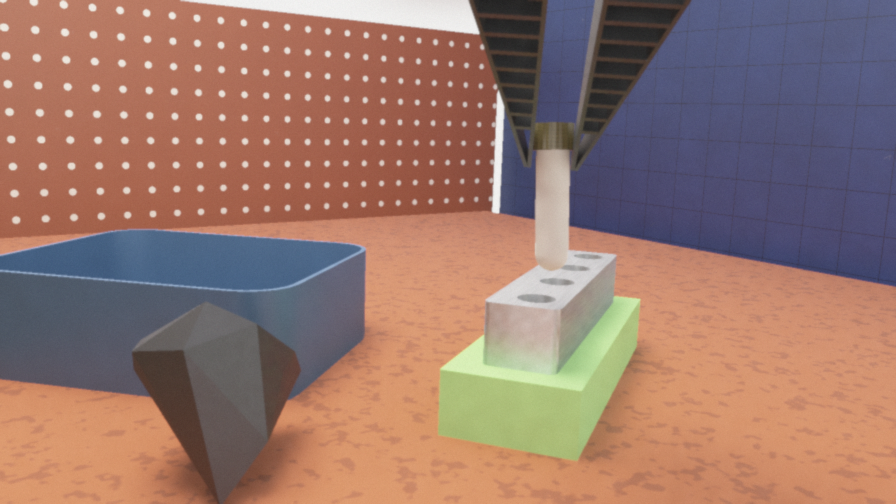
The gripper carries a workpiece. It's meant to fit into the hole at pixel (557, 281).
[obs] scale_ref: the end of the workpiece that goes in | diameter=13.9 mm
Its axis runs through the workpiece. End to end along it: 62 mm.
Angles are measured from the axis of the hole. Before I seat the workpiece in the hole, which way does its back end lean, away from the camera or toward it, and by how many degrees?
Away from the camera, by 4 degrees.
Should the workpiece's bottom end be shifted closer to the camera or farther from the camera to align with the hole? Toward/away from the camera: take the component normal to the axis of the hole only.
farther
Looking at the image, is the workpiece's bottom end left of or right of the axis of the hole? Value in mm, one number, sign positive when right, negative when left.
-2.9
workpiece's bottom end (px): [551, 270]
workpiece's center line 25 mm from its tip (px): [552, 211]
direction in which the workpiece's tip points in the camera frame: [0.00, 0.99, 0.10]
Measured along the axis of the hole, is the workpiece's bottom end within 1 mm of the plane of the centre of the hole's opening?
no
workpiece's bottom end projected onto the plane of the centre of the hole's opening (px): [549, 308]
